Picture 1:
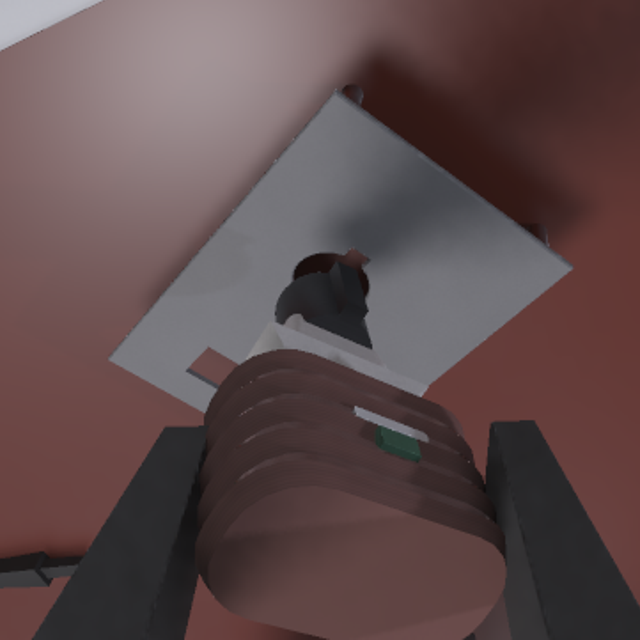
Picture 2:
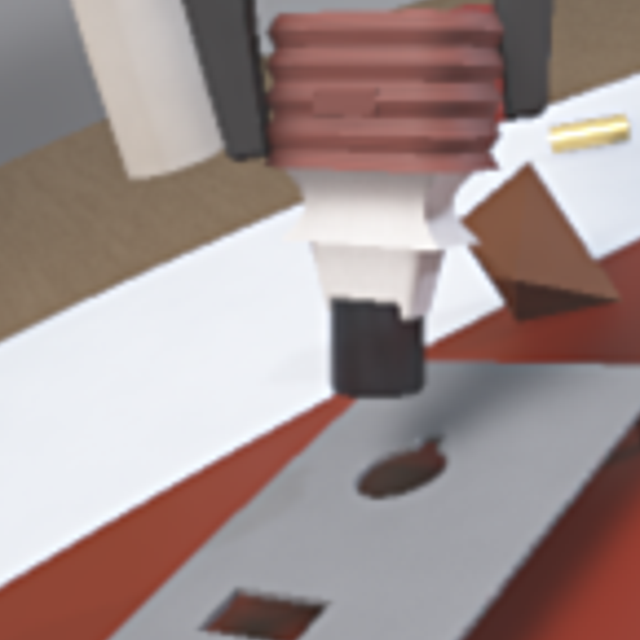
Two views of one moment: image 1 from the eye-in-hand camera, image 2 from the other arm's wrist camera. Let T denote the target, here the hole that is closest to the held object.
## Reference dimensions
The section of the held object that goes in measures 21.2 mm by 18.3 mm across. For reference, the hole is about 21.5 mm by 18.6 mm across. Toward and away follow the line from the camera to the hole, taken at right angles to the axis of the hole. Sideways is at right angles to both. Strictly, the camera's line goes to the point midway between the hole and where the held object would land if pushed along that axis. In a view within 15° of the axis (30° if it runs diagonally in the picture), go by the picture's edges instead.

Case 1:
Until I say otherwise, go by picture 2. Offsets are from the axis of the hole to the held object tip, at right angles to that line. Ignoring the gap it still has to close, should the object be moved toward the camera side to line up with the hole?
Yes
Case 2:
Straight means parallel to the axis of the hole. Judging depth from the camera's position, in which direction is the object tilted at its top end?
Away from the camera's position
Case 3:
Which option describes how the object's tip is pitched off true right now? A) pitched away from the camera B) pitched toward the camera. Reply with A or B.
B
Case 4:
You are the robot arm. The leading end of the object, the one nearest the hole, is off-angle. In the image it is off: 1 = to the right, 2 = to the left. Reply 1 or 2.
2
